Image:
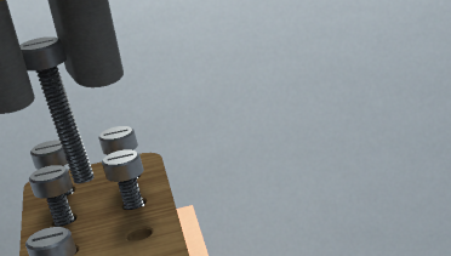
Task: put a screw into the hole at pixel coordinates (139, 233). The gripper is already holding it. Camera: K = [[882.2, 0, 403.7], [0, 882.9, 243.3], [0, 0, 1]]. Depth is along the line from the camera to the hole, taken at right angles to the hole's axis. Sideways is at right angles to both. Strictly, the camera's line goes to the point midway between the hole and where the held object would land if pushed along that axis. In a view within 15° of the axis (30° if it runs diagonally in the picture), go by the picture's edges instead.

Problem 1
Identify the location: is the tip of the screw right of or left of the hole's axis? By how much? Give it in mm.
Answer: Left, 10.3 mm
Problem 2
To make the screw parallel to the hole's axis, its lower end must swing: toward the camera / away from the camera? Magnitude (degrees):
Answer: Away, 0.1°
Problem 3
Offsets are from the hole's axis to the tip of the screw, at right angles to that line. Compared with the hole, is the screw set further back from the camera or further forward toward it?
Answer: Further back
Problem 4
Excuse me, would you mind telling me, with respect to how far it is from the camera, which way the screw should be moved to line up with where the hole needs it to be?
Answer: Nearer the camera
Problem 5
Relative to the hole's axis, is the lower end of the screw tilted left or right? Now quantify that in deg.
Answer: Right, 1.1°
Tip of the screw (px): (84, 179)
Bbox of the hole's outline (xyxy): [126, 227, 151, 240]
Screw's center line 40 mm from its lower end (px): (38, 45)
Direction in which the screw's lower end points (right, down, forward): [0.11, 0.85, 0.51]
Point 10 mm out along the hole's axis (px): (130, 203)
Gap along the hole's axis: 17.2 mm
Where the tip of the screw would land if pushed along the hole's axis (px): (100, 231)
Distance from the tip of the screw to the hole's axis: 13.1 mm
